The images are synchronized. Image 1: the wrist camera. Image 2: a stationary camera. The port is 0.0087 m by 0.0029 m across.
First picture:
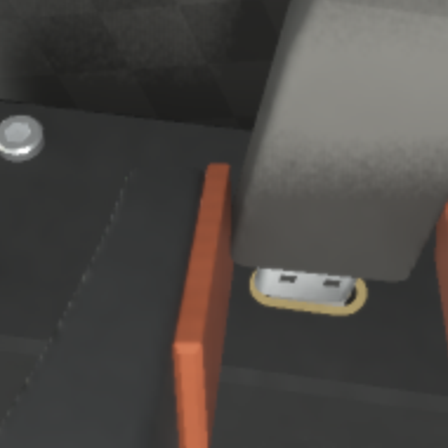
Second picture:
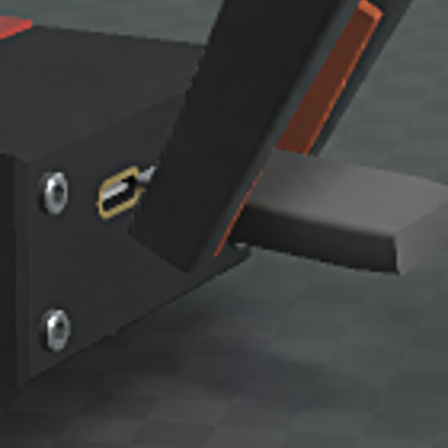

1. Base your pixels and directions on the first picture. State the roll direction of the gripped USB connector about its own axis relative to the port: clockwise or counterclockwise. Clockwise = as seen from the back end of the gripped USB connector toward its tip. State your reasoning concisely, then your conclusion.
Across its tip, its midline runs from [254, 282] to [349, 291]
Matched to the port, that would run from [254, 275] to [349, 298]
So it's rolled about 9° counterclockwise
So: Counterclockwise
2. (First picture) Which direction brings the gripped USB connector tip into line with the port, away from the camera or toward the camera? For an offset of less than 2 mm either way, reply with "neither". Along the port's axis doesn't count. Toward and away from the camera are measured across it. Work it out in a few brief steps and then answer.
The first picture: tip at [302, 286], port at [308, 288]
The second picture: tip at [157, 173], port at [119, 192]
Let g be the gap along the axis, d the offset away from the first picture's camera, and s the offset to the right in the first picture
s ≈ -0.5 mm
In the first picture it looks 0.1 mm out along the axis: 0.52 g + 0.86 d = 0.1
In the second picture it looks 4.1 mm out along the axis: 0.89 g + 0.22 d - 0.4 s = 4.1
Solving: g = 5.1 mm, d = -3.0 mm
So: Away
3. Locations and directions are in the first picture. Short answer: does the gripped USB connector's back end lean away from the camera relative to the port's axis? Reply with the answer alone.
No
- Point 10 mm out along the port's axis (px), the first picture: [305, 225]
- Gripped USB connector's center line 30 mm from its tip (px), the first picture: [388, 71]
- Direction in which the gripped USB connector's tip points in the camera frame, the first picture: [-0.19, 0.55, 0.81]
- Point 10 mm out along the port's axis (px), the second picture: [196, 203]
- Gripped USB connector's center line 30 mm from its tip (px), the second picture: [366, 218]
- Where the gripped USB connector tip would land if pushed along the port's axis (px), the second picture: [118, 168]
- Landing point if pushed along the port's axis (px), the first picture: [303, 317]
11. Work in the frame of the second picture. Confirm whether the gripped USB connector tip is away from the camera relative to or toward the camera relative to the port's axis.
Toward
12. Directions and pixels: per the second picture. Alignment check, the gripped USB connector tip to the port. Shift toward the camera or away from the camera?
Away
